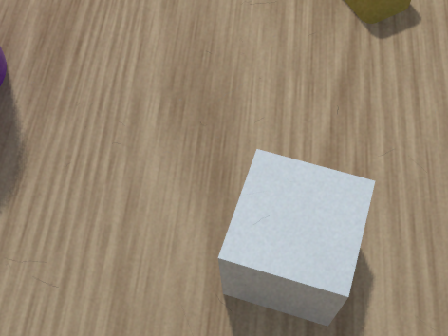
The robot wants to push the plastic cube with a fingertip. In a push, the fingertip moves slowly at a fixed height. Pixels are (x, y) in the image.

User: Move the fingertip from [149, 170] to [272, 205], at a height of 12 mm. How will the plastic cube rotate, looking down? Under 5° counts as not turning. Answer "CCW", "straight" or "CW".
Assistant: CW
